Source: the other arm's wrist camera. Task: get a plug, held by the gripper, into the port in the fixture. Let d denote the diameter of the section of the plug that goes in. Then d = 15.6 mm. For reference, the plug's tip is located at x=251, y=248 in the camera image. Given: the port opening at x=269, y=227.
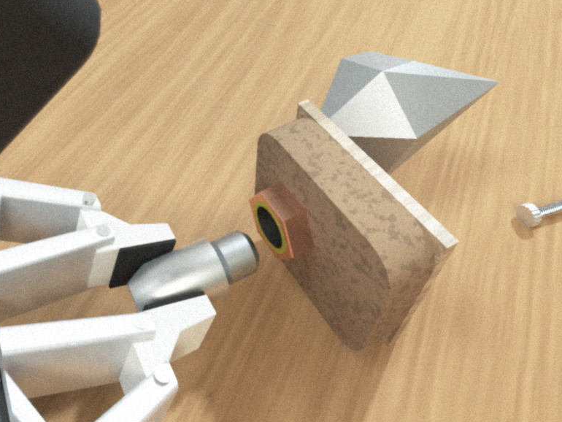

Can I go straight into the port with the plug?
No. Shift the plug 4 mm toward the top of the picture and 2 mm to the near side. Then slide it straight in.
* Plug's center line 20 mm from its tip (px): x=198, y=273
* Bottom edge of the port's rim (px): x=279, y=248
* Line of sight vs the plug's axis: 73 deg
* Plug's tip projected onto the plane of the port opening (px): x=272, y=238
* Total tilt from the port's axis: 2 deg
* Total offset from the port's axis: 4 mm
